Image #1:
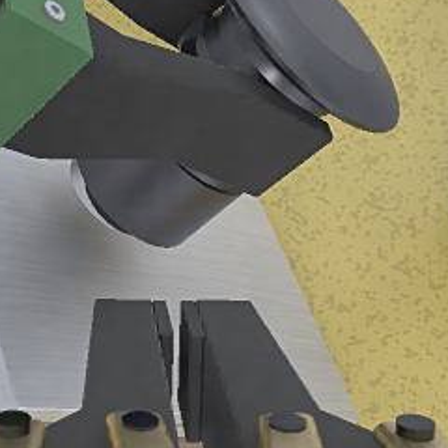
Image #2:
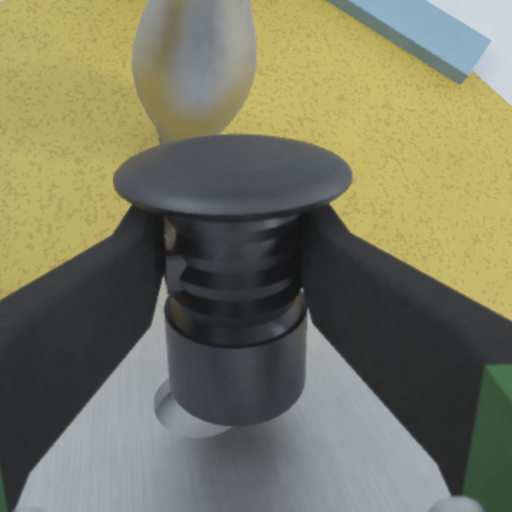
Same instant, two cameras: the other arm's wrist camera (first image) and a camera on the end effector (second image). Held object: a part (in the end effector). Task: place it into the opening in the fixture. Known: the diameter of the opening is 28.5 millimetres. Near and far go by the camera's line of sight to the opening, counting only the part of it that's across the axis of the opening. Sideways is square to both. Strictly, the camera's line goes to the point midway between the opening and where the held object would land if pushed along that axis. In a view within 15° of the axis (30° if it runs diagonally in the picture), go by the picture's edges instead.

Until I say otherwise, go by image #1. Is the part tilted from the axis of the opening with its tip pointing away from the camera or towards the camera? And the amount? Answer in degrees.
towards, 1.0°

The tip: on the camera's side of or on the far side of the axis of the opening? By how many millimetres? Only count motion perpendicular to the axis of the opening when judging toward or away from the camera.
camera's side, 12 mm

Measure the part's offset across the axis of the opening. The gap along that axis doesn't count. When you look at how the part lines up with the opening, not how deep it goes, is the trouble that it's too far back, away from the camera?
No
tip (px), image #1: (117, 200)
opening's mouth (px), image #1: (111, 192)
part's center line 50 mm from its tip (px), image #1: (253, 78)
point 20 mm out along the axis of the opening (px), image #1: (158, 149)
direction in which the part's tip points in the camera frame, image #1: [-0.62, 0.57, 0.54]
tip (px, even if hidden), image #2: (237, 392)
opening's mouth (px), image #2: (201, 398)
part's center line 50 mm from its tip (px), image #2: (234, 234)
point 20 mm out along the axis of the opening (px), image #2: (199, 343)
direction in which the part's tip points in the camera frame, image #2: [0.02, 0.95, 0.31]
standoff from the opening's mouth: 7 mm
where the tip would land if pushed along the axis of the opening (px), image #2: (237, 412)
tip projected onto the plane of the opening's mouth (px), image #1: (100, 216)

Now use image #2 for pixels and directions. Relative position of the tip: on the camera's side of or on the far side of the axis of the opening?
camera's side
